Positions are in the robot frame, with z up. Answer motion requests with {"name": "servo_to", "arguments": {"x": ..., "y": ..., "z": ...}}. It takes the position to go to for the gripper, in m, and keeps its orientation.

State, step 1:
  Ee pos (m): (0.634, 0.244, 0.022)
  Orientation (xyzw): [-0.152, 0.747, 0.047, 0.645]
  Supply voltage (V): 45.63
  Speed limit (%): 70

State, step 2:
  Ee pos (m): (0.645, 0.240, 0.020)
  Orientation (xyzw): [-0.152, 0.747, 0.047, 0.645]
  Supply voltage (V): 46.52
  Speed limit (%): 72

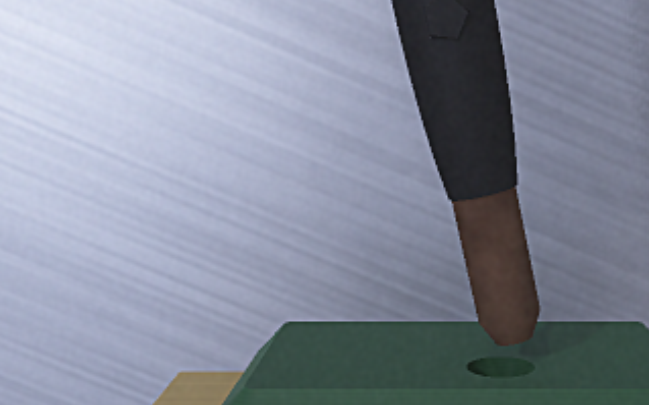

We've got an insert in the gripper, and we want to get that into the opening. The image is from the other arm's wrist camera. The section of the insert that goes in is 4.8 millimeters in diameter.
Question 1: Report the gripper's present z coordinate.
0.020 m

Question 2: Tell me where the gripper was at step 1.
(0.634, 0.244, 0.022)

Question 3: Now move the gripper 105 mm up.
{"name": "servo_to", "arguments": {"x": 0.645, "y": 0.240, "z": 0.125}}
